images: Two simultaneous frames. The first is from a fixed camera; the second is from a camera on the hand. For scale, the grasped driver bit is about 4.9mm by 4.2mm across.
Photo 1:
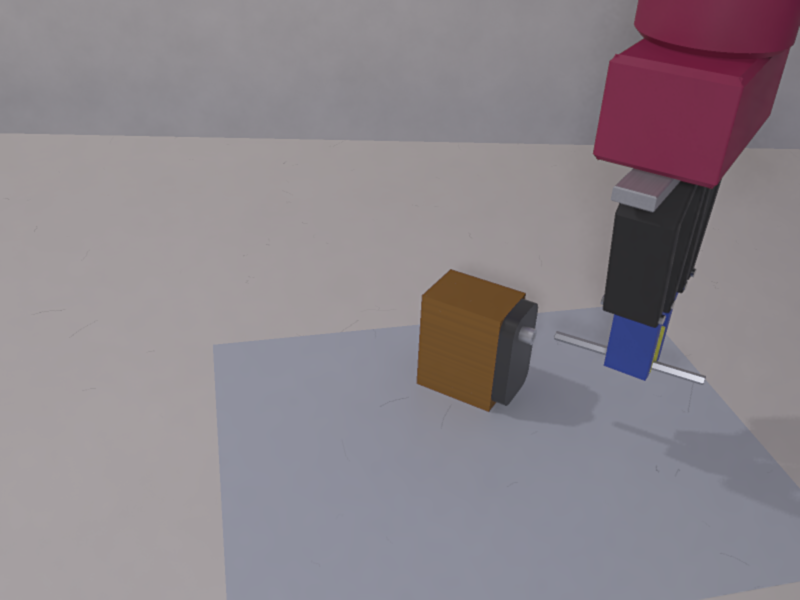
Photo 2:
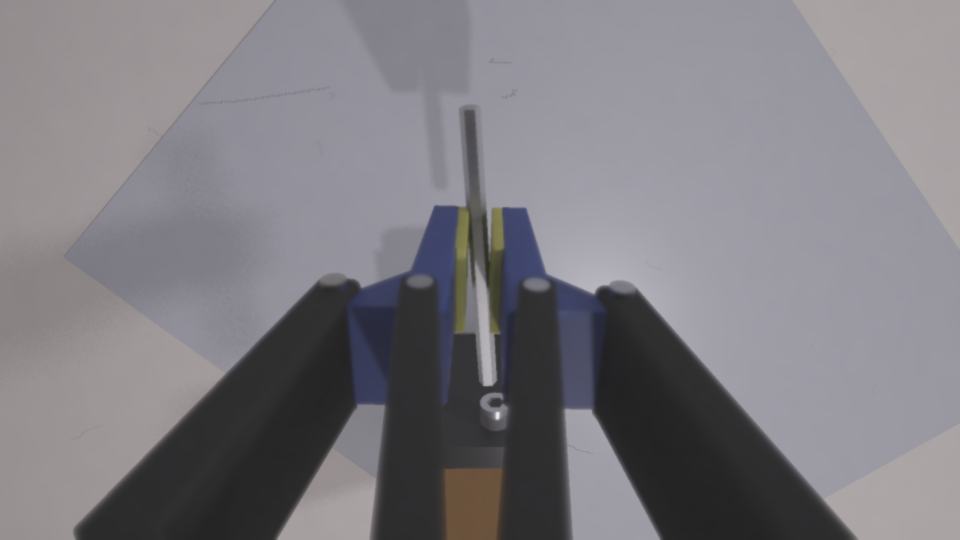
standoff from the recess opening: 10.7 mm
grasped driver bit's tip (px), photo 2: x=488, y=381
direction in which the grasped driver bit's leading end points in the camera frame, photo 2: [0.05, 0.89, 0.46]
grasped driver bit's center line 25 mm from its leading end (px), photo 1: x=602, y=349
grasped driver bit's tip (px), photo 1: x=555, y=335
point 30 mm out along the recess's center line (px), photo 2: x=495, y=313
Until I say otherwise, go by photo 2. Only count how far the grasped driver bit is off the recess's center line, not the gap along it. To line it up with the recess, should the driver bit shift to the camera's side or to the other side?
the other side
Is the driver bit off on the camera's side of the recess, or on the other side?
the camera's side
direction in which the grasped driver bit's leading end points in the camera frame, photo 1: [-0.88, -0.28, 0.38]
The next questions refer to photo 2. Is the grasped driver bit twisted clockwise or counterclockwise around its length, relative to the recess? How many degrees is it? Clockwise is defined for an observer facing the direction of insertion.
0°
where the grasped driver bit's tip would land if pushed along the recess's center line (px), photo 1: x=536, y=328
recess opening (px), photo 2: x=495, y=402
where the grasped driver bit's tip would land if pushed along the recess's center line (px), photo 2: x=488, y=412
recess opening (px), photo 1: x=533, y=337
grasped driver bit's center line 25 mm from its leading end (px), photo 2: x=482, y=303
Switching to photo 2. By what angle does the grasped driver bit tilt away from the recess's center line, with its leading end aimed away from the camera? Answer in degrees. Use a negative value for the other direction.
0
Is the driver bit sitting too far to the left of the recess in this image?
Yes
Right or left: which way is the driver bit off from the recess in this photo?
It's off to the left.
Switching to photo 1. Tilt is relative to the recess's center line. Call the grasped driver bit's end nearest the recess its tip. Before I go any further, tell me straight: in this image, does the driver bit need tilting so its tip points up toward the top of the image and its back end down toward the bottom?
Yes
